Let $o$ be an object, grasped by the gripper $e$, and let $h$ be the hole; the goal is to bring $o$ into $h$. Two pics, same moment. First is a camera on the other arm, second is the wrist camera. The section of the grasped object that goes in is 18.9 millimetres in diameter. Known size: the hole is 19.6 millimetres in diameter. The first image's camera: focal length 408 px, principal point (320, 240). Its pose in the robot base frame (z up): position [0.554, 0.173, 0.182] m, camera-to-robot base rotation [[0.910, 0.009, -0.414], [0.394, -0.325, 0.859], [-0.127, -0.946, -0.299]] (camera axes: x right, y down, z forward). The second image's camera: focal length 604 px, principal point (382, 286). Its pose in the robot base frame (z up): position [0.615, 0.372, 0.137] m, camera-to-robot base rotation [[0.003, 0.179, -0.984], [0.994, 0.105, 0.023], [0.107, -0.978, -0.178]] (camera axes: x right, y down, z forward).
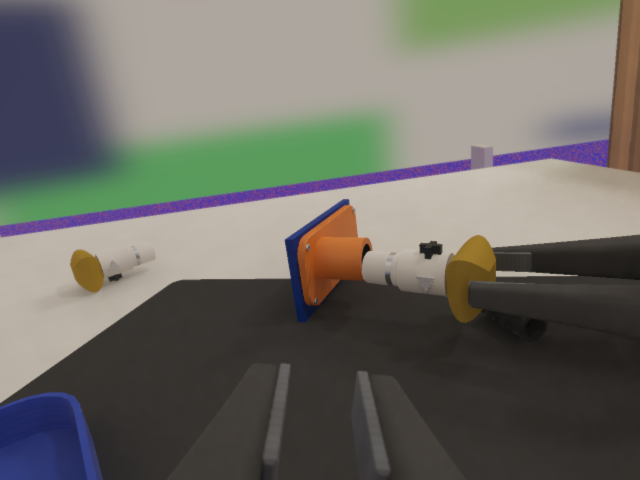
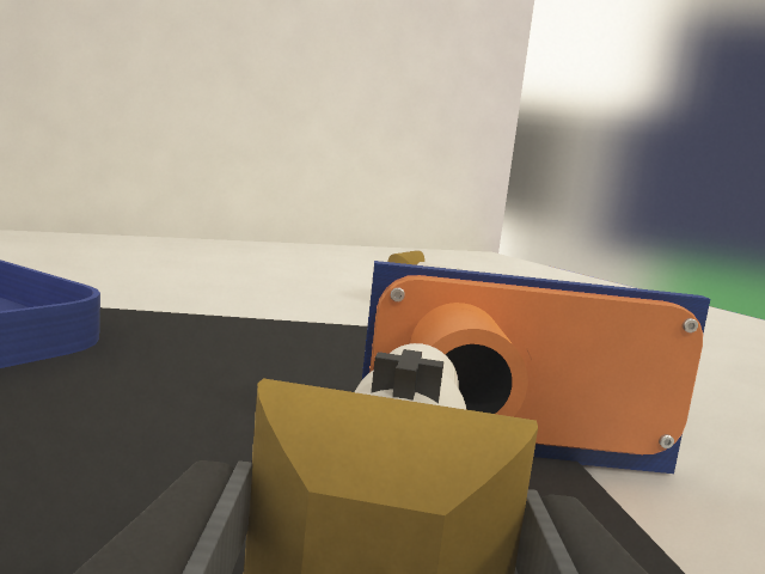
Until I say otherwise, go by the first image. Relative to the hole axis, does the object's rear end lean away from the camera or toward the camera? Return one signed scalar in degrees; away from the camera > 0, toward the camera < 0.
-8
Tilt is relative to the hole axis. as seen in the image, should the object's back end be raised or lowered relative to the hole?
it should be raised.
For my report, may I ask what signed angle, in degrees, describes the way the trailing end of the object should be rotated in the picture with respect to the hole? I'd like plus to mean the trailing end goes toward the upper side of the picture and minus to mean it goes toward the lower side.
+3°
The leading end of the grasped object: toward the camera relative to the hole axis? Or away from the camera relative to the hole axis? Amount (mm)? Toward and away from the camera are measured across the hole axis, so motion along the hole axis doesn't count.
Toward, 13 mm
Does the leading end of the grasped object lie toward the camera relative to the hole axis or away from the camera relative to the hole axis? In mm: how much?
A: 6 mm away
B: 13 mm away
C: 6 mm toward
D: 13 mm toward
D
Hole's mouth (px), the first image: (366, 259)
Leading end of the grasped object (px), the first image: (368, 266)
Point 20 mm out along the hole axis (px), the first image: (398, 260)
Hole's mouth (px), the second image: (471, 383)
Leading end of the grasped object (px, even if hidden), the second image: (417, 382)
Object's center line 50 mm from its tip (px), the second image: (389, 485)
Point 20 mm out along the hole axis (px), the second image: (486, 415)
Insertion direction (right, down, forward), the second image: [0.00, -0.18, 0.98]
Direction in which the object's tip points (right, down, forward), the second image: [0.14, -0.16, 0.98]
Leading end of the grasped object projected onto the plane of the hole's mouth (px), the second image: (416, 374)
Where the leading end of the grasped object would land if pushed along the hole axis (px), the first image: (359, 266)
